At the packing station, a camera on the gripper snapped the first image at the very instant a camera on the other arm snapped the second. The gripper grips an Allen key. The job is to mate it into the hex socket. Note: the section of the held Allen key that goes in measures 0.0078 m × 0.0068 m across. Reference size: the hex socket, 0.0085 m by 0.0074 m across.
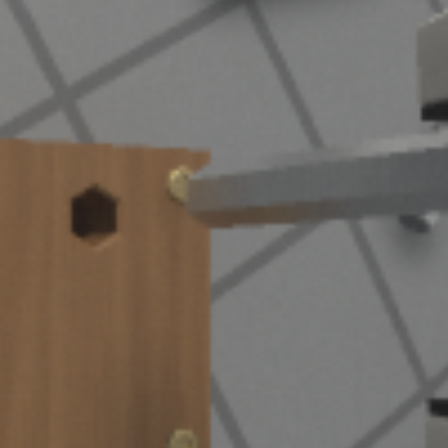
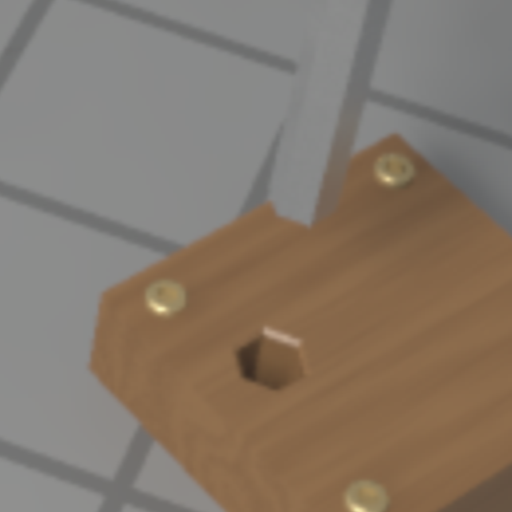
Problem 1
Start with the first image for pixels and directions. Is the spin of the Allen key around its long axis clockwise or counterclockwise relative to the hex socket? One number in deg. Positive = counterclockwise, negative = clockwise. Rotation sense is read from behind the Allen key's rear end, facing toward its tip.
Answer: 1
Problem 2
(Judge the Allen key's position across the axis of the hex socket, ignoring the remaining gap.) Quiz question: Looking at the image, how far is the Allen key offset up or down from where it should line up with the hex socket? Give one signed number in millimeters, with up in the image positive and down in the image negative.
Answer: +1 mm
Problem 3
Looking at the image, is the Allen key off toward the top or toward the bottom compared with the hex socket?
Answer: It's off toward the top of the image.
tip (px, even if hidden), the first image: [206, 197]
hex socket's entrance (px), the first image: [96, 217]
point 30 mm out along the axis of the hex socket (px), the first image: [213, 206]
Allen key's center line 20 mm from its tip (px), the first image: [306, 186]
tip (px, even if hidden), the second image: [301, 202]
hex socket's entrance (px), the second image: [271, 359]
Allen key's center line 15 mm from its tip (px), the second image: [325, 106]
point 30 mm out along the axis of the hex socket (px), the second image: [315, 187]
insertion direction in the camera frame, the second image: [-0.12, 0.63, 0.77]
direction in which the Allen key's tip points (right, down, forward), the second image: [-0.12, 0.63, 0.77]
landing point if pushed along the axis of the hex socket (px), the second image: [261, 361]
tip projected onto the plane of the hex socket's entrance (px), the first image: [98, 209]
